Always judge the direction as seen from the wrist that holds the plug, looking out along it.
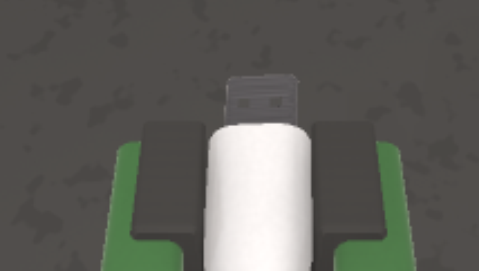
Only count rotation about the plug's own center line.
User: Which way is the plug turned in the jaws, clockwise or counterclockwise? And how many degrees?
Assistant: 10° counterclockwise
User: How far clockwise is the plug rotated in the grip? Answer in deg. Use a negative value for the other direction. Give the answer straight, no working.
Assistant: -10
